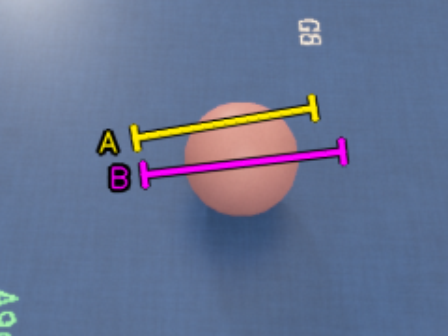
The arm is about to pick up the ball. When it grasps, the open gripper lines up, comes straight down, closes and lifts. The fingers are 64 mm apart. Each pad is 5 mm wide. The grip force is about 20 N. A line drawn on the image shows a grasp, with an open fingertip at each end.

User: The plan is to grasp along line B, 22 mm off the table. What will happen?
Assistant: It's held firmly, and lifts cleanly.
